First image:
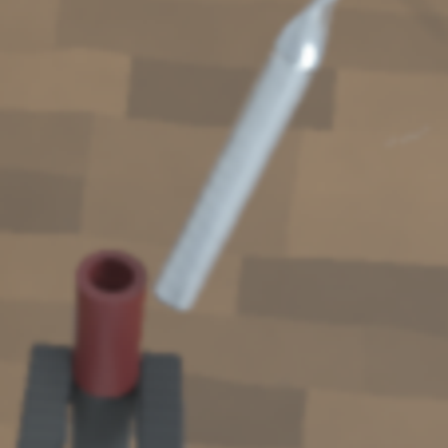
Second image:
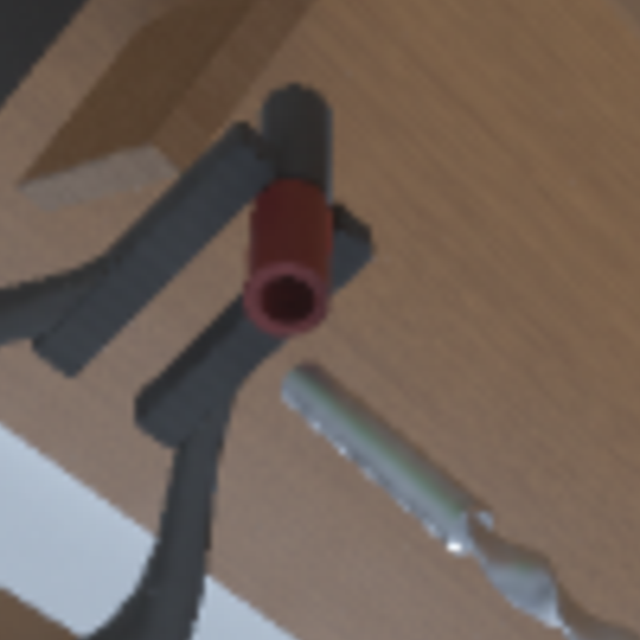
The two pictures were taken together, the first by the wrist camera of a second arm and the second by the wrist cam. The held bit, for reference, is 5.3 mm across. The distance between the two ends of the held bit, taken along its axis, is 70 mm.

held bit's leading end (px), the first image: (170, 300)
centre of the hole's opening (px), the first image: (111, 275)
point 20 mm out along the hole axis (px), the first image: (119, 150)
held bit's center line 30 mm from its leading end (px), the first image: (288, 69)
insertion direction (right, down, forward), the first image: [-0.01, 0.76, 0.65]
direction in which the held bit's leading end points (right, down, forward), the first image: [-0.40, 0.87, 0.28]
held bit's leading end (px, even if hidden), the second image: (301, 381)
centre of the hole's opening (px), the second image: (287, 300)
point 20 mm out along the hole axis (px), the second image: (281, 412)
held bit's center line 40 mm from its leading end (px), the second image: (531, 581)
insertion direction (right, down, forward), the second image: [-0.12, -0.55, 0.82]
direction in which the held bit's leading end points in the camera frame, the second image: [-0.63, -0.44, 0.64]
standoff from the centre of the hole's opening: 2.1 mm
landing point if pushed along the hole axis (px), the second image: (301, 370)
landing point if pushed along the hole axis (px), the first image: (168, 312)
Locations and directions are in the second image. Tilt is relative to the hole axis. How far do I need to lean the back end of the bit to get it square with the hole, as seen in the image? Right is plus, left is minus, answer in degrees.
-32°
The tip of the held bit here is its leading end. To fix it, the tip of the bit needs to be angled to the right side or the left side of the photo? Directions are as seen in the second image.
It needs to be angled to the right side.
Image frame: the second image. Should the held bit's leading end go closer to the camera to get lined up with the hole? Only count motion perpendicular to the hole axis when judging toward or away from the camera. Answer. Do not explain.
yes
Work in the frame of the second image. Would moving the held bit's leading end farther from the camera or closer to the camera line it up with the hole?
closer
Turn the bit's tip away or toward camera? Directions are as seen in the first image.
away
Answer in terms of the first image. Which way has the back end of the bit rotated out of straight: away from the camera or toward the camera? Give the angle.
Away from the camera, 25°
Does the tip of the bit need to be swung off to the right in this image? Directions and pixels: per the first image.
Yes.
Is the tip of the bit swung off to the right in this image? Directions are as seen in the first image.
No.
